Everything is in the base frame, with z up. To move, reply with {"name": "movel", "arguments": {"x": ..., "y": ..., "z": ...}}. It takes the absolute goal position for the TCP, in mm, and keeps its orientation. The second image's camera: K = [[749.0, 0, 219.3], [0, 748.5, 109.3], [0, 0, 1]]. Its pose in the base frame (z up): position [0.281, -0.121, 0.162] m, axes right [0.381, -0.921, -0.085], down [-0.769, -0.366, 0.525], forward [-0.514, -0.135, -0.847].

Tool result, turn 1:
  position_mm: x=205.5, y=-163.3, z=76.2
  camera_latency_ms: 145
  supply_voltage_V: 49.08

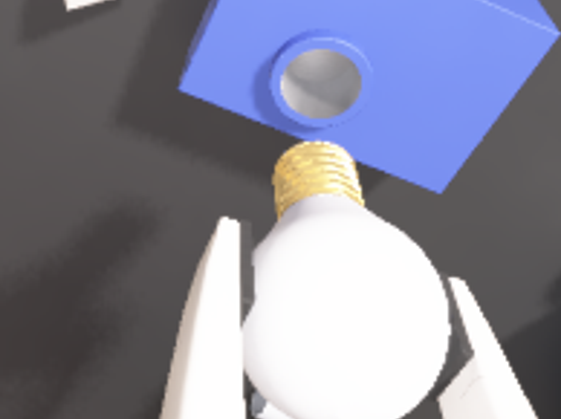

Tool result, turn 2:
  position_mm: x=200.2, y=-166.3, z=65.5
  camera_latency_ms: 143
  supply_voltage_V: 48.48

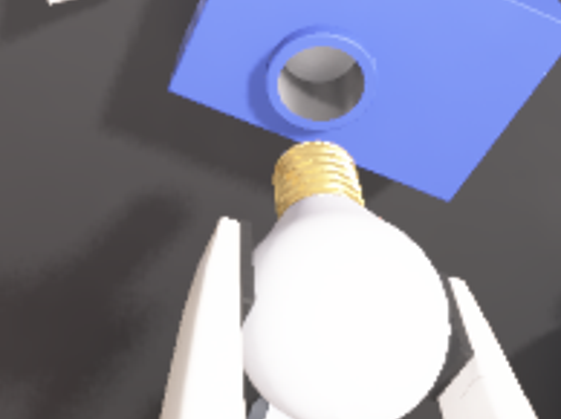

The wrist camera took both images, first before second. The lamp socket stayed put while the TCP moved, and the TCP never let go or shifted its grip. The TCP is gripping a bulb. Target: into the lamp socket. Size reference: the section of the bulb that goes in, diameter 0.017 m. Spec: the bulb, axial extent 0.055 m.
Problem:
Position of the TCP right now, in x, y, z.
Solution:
x=200.2, y=-166.3, z=65.5

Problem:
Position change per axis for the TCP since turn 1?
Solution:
x=-5.3, y=-3.0, z=-10.7
